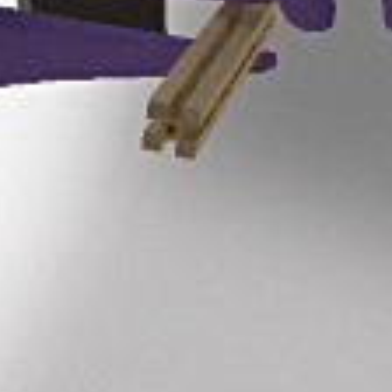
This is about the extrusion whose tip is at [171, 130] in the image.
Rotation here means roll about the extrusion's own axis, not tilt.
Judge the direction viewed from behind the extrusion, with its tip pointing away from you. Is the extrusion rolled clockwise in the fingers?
no

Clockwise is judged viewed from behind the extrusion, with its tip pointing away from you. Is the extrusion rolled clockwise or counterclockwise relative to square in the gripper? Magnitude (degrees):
counterclockwise, 12°

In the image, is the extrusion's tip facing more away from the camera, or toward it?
toward
